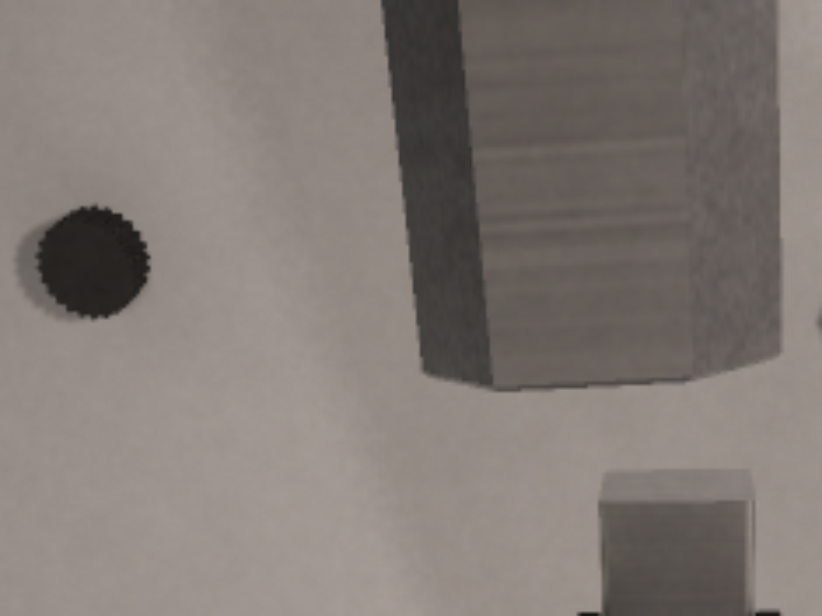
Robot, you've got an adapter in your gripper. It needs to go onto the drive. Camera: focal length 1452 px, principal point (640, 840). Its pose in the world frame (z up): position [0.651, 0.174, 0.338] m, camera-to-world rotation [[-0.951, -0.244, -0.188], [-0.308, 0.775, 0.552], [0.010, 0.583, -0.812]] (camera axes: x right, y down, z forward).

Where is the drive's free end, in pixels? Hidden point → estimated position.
(677, 484)
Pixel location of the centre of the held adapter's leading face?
(601, 368)
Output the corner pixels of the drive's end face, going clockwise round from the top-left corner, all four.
(604, 470), (749, 468), (757, 500), (597, 503)
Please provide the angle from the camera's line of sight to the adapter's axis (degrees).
83.9°
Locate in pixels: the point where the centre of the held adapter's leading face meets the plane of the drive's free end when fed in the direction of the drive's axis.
(606, 512)
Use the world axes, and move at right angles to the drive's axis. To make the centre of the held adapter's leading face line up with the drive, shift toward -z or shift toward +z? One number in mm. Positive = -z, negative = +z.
+7.0
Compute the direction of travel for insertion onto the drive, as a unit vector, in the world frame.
[-0.32, 0.93, 0.17]
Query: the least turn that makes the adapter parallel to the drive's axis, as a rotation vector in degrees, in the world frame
[-2, 0, -2]
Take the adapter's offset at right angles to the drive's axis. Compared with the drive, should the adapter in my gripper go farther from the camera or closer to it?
It should go farther from the camera.
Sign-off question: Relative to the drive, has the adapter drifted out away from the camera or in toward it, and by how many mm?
In toward the camera, 7.1 mm
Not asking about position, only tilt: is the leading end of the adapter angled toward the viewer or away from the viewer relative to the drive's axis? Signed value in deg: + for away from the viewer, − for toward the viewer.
-1.5
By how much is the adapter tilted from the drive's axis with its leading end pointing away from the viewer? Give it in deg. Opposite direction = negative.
-1.5
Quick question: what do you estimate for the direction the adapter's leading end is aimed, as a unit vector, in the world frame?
[-0.35, 0.92, 0.20]
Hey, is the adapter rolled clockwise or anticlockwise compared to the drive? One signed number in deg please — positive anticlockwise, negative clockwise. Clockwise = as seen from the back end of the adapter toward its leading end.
-0.1
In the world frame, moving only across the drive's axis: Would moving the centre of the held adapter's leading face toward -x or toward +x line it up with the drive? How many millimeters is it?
-x, 4.5 mm
